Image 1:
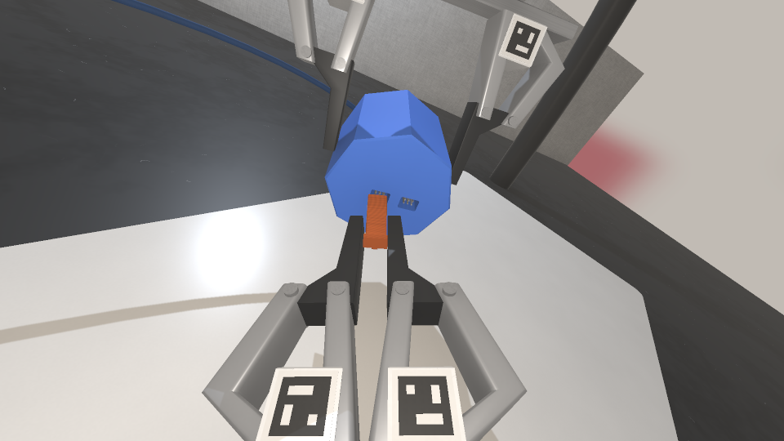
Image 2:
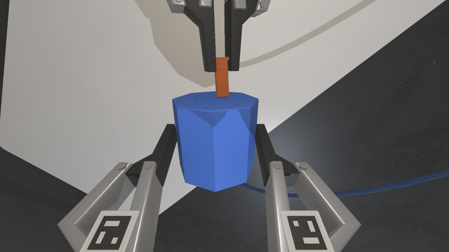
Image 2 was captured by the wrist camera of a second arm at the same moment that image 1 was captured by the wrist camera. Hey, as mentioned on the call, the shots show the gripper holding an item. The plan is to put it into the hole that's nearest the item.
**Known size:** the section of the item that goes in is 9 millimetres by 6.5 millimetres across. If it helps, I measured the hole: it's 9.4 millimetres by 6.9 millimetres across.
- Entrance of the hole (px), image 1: (379, 197)
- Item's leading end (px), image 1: (377, 199)
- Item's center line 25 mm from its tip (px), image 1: (375, 239)
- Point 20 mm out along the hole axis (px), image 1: (377, 225)
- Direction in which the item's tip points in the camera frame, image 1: [-0.01, -0.74, 0.67]
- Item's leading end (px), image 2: (222, 96)
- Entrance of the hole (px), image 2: (221, 97)
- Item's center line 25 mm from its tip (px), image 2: (220, 60)
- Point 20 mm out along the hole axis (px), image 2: (221, 68)
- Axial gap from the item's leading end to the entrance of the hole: 0.6 mm
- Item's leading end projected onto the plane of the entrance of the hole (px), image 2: (222, 97)
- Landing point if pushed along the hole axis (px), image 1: (377, 198)

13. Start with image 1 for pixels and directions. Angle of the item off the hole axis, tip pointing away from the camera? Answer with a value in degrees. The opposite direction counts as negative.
-6

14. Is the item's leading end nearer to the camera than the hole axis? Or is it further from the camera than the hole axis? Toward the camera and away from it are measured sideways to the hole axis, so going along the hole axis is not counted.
Further

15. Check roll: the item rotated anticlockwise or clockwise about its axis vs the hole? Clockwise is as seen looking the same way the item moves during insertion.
Anticlockwise

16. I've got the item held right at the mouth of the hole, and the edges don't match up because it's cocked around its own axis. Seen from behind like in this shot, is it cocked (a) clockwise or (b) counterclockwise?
b

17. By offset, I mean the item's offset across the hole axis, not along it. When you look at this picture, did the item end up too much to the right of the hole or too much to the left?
left
